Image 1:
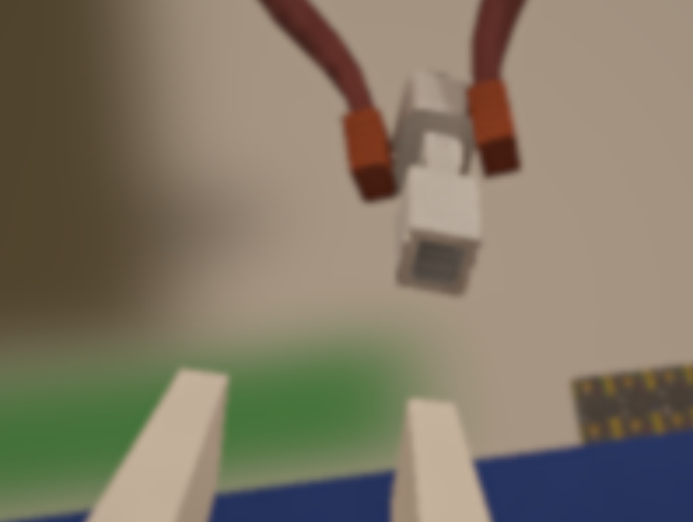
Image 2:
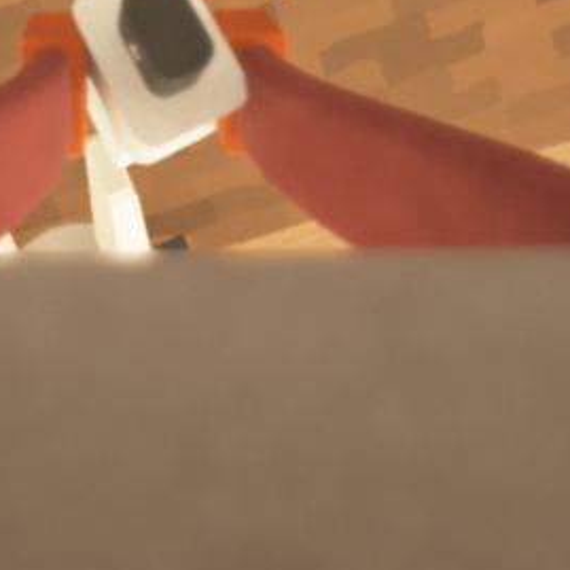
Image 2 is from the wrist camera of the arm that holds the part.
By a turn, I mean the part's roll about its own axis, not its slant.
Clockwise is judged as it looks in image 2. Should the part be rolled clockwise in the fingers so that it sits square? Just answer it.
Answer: yes
